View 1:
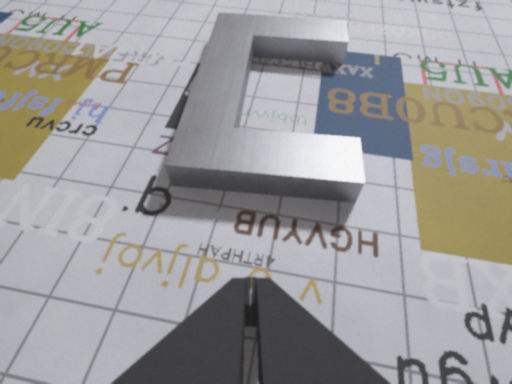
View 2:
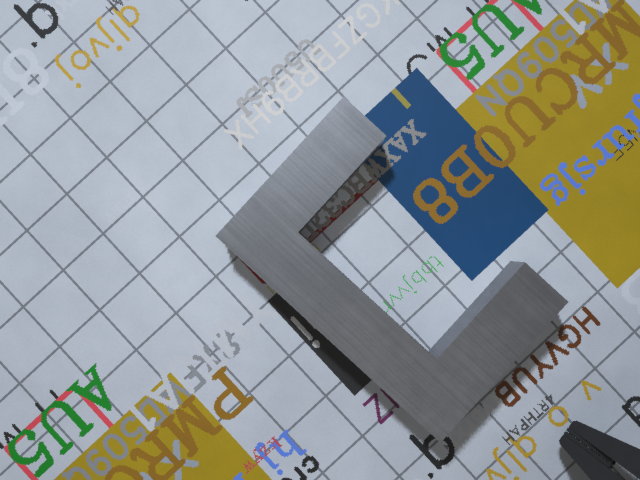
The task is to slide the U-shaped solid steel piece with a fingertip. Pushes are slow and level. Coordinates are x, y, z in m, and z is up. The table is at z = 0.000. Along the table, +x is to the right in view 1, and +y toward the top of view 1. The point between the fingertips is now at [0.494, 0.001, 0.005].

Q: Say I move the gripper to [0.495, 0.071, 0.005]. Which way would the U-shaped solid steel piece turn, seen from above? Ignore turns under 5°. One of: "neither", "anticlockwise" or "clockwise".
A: neither

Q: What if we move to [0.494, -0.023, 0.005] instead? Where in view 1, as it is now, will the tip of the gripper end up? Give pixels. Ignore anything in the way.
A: [250, 352]

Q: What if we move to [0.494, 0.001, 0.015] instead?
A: [251, 276]

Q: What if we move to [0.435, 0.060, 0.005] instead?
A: [132, 169]

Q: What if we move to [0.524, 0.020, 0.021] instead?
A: [328, 222]

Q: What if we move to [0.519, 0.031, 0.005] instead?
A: [308, 221]
